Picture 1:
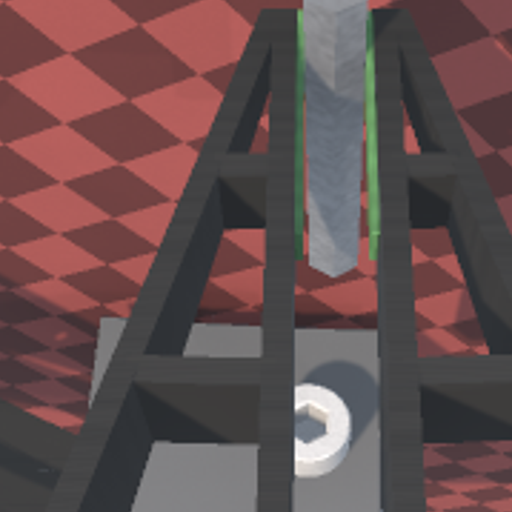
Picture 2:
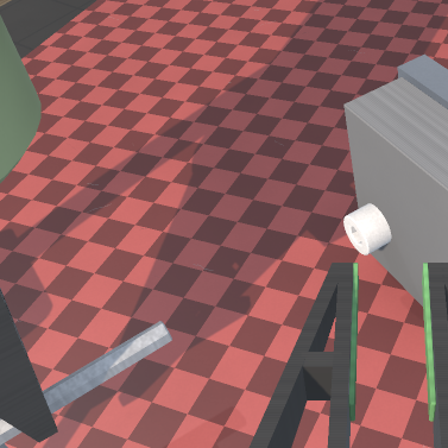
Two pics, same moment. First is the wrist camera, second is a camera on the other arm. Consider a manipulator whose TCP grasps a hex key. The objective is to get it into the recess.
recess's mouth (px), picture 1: (308, 421)
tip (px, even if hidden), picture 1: (333, 255)
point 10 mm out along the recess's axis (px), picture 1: (307, 402)
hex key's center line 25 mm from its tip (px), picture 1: (334, 147)
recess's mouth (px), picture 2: (355, 236)
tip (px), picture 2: (167, 329)
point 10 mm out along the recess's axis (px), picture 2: (330, 249)
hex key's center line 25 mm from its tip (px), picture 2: (89, 376)
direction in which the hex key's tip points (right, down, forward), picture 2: [0.80, -0.46, 0.37]
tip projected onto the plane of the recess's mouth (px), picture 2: (349, 228)
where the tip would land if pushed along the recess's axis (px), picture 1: (329, 425)
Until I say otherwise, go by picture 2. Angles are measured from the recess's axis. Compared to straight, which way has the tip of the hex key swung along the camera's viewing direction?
Toward the camera
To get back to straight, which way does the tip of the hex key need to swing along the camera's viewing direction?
Away from the camera
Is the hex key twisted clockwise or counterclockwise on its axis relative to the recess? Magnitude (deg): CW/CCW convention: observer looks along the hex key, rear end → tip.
2 degrees counterclockwise
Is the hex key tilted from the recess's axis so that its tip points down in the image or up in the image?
up
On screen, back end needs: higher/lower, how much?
Higher, 2°
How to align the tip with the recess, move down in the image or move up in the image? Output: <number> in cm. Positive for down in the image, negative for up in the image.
+0.32
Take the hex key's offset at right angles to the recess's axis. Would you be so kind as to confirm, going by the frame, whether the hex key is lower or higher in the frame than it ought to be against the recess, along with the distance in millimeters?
Higher, 3.2 mm
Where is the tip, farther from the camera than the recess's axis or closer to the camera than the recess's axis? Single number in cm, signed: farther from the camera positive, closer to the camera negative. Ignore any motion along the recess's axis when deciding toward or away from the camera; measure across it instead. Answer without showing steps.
+0.20
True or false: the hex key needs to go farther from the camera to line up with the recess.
False
